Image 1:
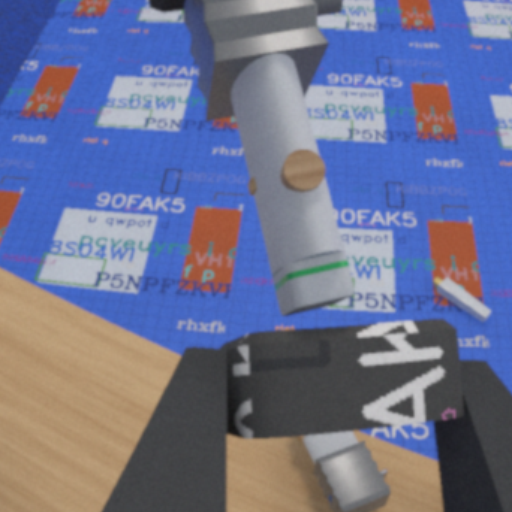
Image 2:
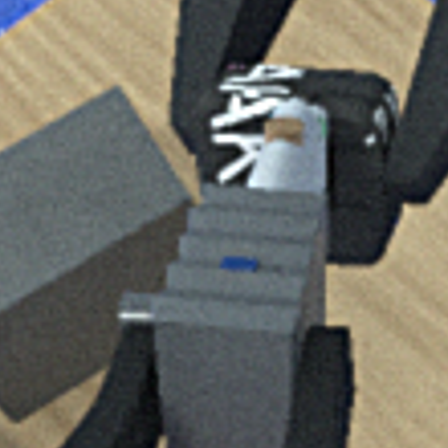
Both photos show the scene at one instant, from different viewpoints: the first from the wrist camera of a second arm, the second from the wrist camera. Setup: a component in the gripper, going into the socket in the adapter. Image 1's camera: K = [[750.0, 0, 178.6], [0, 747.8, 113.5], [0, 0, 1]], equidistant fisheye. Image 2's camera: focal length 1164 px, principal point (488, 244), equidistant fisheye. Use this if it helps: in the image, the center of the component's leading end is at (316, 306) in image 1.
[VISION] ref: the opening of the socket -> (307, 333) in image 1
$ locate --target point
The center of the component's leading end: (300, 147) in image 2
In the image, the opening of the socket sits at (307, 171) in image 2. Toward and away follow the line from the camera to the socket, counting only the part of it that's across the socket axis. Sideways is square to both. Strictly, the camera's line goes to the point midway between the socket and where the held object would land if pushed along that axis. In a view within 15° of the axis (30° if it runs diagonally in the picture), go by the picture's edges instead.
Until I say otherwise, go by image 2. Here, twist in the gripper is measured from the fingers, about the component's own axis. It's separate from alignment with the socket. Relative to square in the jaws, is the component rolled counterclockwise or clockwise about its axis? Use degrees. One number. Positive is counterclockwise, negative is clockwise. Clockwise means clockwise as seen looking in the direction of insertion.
-5.6

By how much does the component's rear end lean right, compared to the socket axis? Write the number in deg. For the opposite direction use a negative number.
7.7

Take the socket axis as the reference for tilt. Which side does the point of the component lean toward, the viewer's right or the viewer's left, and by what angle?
The viewer's left, 7.7°

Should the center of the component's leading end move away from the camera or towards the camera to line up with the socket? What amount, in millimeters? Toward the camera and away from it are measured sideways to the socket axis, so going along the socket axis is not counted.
6 mm away

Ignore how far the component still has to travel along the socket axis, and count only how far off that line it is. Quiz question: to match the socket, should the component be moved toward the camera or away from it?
Away from it

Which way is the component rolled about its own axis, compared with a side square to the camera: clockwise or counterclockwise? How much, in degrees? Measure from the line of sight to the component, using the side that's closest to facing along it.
13.9° counterclockwise

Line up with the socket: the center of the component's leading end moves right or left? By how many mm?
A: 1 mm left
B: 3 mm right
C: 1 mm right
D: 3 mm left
B

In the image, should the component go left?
No

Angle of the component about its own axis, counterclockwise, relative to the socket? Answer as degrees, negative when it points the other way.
-5.6
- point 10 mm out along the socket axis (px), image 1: (303, 274)
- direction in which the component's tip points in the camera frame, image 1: [0.19, 0.92, -0.34]
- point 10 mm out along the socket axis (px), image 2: (291, 198)
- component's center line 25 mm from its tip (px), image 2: (277, 221)
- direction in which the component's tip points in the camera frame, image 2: [0.00, -0.53, 0.85]
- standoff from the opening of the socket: 4 mm
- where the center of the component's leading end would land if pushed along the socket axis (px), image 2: (306, 137)
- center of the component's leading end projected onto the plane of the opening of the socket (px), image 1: (318, 329)

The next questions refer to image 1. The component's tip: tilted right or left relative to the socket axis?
right

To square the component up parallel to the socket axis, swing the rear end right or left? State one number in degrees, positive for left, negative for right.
-8.8
